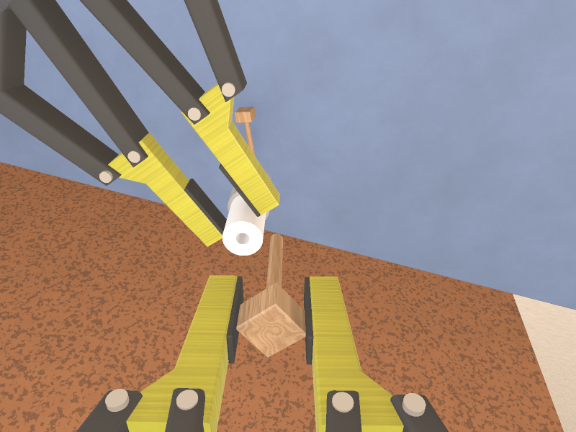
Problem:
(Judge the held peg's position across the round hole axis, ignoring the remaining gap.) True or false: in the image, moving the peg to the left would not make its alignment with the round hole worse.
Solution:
True
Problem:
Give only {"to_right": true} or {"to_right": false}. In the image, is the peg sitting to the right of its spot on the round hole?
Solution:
{"to_right": true}
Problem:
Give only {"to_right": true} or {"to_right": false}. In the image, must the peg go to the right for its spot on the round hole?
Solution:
{"to_right": false}
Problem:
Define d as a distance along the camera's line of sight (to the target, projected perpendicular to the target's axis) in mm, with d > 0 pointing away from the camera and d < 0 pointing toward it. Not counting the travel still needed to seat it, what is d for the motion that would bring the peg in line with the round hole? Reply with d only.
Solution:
2.9
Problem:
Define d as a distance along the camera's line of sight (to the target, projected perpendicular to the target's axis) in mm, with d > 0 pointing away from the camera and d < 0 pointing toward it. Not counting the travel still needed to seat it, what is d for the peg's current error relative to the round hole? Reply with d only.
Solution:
-2.9
